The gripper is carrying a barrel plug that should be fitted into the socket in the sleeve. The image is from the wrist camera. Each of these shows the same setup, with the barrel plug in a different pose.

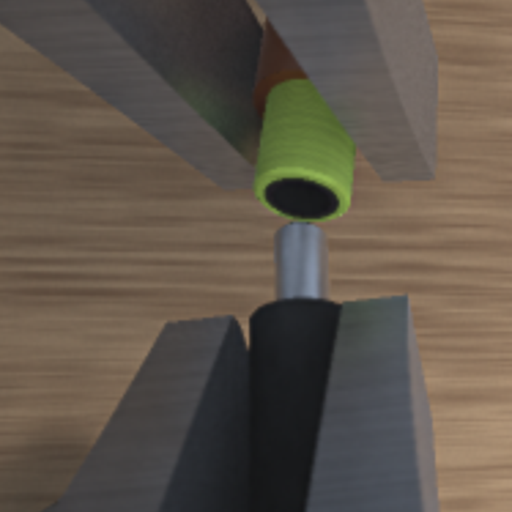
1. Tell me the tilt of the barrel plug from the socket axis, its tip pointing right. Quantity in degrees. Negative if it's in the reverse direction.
-7
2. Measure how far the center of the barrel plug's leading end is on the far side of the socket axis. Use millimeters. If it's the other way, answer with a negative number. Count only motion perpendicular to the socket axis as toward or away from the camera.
1.3
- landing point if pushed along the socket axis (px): (304, 206)

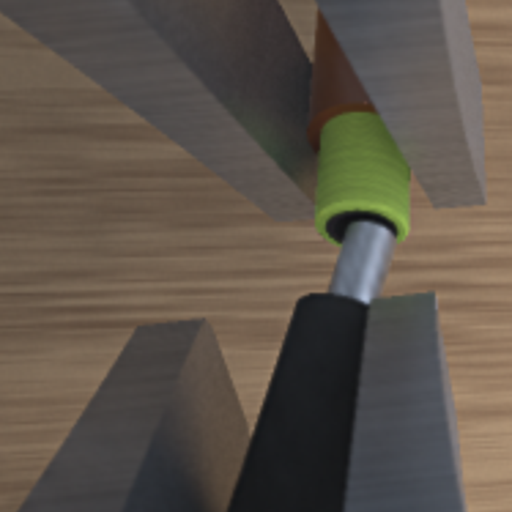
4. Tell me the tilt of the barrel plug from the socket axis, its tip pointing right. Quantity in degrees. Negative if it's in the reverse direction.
12
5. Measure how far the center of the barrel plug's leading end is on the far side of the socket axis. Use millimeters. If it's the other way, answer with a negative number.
-1.1
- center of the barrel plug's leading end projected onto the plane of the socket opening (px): (374, 225)

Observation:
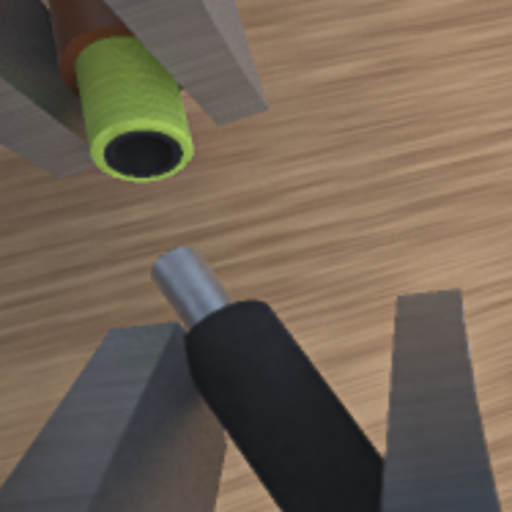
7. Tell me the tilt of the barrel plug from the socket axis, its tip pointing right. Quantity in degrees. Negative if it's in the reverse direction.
-19
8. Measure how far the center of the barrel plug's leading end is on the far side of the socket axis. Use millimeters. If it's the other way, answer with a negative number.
2.1
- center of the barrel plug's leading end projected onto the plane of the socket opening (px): (152, 166)

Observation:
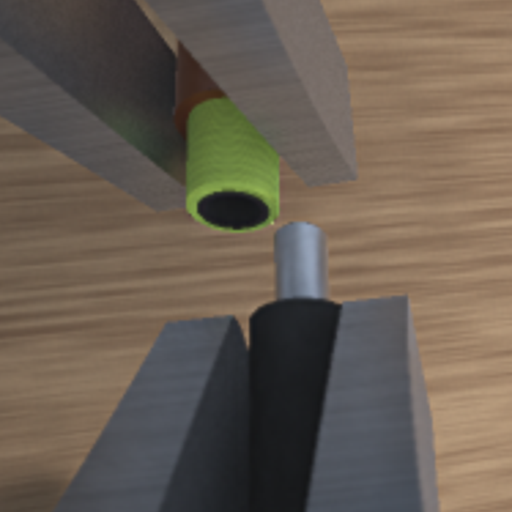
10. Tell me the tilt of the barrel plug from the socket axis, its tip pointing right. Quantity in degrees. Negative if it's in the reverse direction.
0
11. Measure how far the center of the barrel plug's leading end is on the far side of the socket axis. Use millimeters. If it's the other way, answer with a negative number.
-6.6
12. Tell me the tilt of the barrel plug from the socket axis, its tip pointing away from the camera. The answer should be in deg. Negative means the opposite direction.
0
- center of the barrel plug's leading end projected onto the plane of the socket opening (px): (299, 180)

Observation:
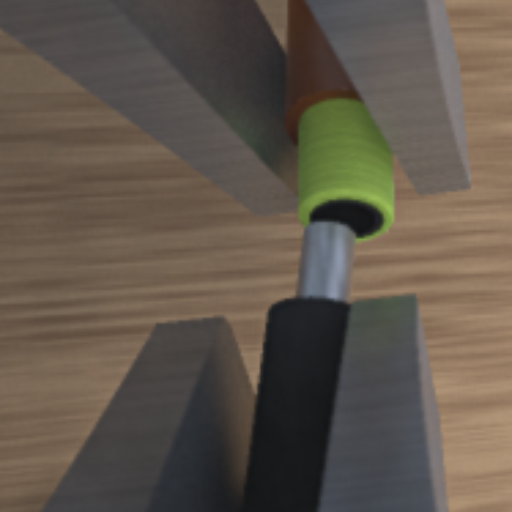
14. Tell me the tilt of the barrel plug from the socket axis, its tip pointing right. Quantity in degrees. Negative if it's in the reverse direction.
5
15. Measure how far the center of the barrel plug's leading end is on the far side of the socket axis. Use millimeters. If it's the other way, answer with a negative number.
1.4
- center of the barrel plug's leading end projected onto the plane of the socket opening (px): (330, 226)
